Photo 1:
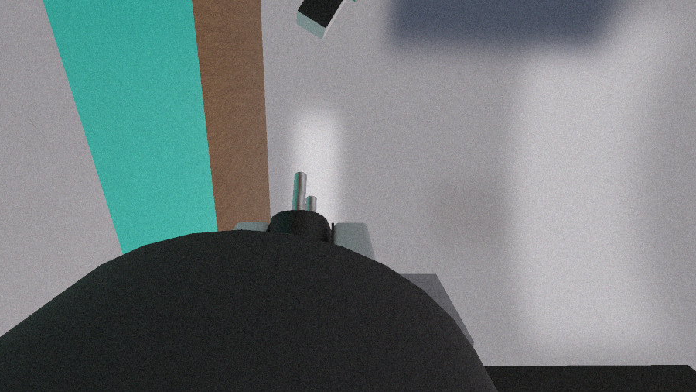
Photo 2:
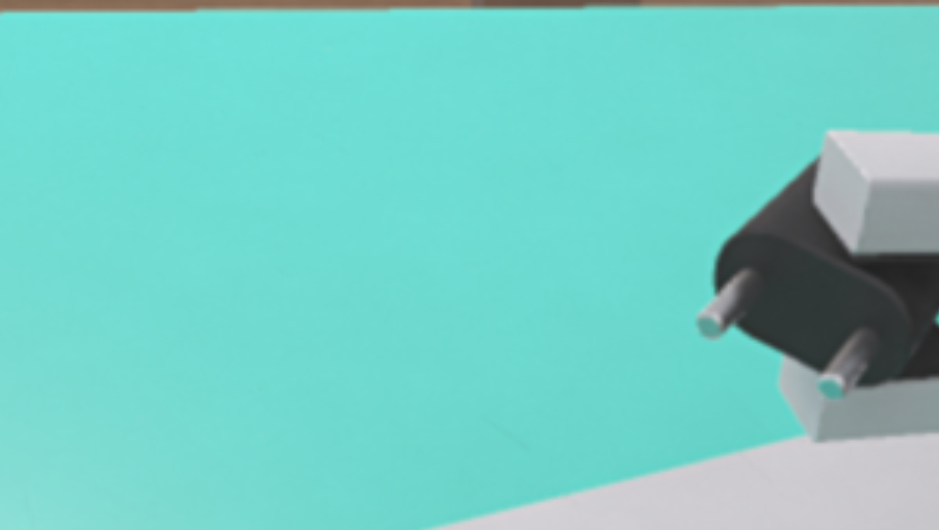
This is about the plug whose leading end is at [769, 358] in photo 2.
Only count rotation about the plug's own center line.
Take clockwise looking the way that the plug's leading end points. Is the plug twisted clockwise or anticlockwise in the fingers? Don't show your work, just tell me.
anticlockwise
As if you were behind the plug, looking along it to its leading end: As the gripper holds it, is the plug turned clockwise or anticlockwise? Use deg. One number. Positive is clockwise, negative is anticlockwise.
-8
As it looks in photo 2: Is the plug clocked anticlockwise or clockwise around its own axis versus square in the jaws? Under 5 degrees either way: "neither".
clockwise
